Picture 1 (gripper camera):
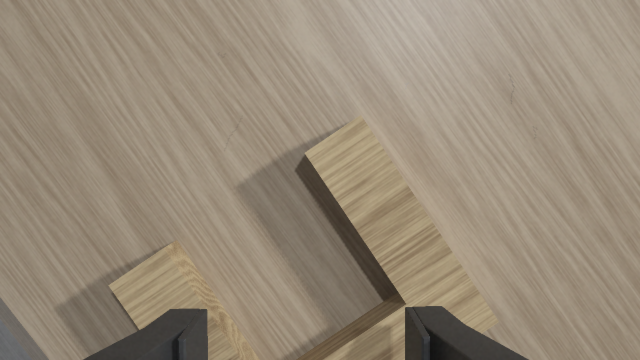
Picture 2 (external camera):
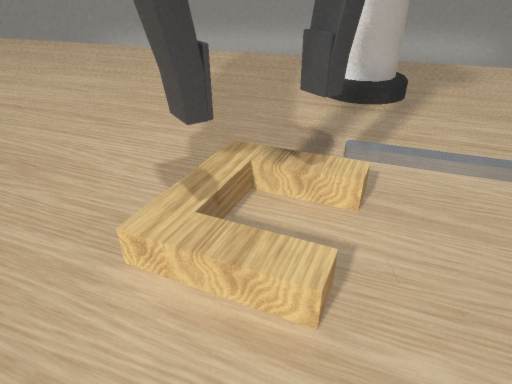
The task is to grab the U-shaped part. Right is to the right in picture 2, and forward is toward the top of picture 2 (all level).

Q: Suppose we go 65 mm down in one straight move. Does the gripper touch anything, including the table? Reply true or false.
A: true
